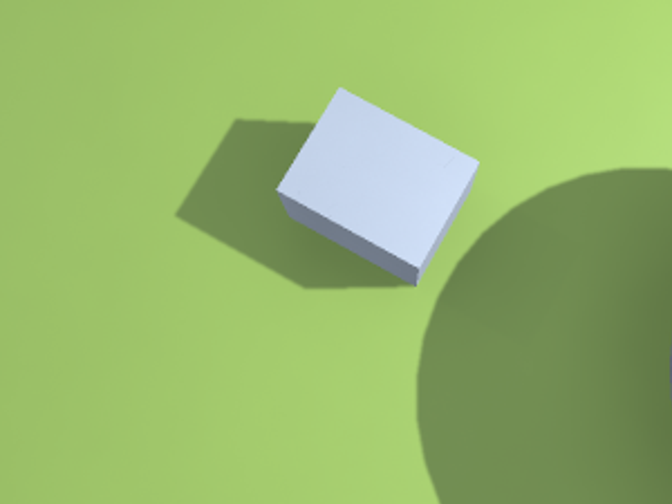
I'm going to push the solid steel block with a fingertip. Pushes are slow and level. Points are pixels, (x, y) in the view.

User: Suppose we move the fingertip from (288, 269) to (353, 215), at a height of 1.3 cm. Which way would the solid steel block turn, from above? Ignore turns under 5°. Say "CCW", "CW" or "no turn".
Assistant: no turn
